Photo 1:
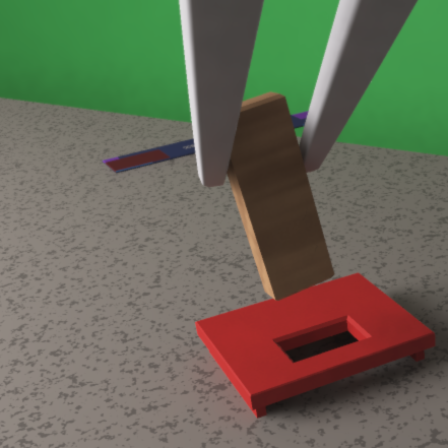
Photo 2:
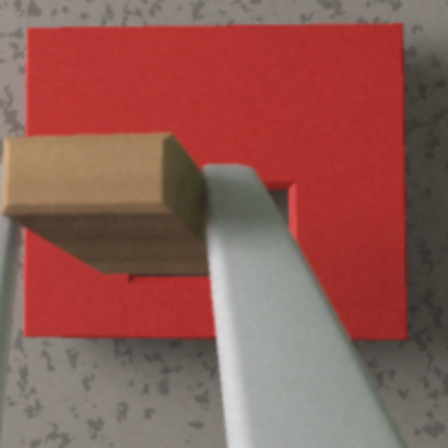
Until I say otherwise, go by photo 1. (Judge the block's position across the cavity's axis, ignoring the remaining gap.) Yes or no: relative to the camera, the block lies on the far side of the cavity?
No

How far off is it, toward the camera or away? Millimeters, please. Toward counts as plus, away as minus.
+4.4 mm

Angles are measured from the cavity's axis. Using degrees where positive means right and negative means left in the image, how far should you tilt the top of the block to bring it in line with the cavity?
9°

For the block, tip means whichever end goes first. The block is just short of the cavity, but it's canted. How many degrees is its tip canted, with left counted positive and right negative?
-9°

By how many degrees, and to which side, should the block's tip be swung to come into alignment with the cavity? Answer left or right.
9 degrees, left

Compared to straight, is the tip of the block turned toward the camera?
Yes

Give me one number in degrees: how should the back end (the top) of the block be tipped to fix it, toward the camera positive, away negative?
+4°

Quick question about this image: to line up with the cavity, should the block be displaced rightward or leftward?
It should be displaced rightward.
